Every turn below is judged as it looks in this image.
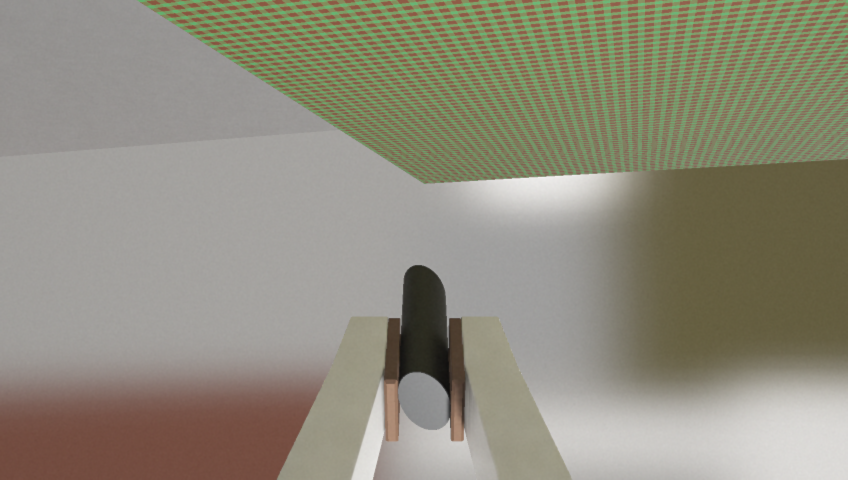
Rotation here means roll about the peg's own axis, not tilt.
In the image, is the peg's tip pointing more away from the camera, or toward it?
away

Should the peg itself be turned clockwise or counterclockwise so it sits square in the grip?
clockwise
